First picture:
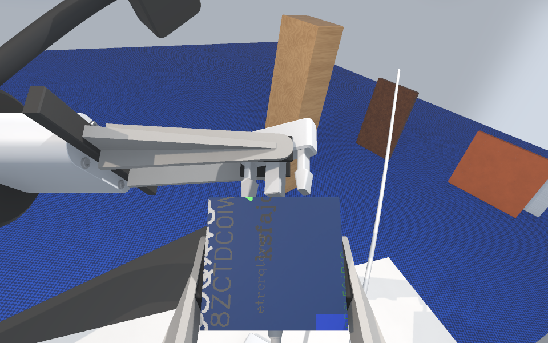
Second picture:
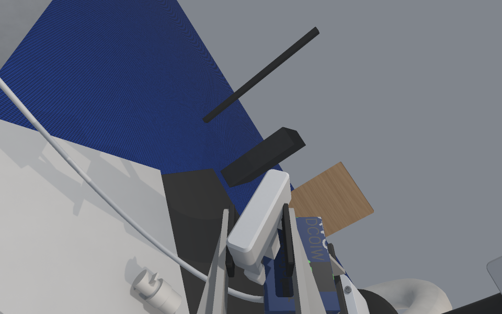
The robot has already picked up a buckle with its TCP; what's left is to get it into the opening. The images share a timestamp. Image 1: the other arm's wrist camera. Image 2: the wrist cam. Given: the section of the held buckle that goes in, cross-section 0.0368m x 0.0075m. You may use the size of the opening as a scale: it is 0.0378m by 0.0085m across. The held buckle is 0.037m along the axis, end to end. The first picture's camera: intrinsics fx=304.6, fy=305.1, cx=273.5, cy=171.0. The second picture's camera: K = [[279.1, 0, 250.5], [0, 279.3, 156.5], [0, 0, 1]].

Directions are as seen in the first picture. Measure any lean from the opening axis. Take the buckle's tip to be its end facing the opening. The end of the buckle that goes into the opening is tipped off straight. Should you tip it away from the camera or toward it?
away

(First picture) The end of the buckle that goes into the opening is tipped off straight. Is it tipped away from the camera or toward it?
toward

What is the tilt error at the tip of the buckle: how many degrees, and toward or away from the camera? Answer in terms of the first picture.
7° toward the camera

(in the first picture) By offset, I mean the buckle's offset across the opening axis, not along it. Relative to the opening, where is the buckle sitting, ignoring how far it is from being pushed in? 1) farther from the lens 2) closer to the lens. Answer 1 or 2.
1

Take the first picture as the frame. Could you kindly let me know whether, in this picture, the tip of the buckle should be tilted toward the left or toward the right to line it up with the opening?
The tip should be tilted toward the right.
